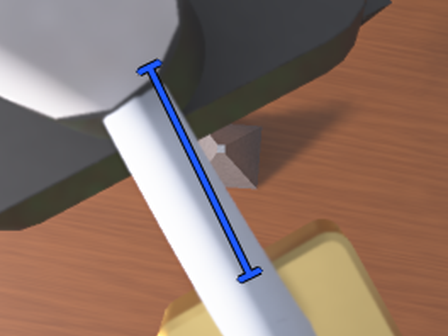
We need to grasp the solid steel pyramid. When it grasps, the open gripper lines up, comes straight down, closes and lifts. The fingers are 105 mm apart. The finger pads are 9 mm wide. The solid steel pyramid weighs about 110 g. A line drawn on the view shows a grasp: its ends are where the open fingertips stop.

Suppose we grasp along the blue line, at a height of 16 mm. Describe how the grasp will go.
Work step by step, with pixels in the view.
Open fingertips: (149, 67) and (249, 275)
Way in: clear.
The fingers overlap it by 7 mm from their tips.
They meet a corner or a slope.
That's too steep for friction to hold.
Answer: It slips out as the fingers close.
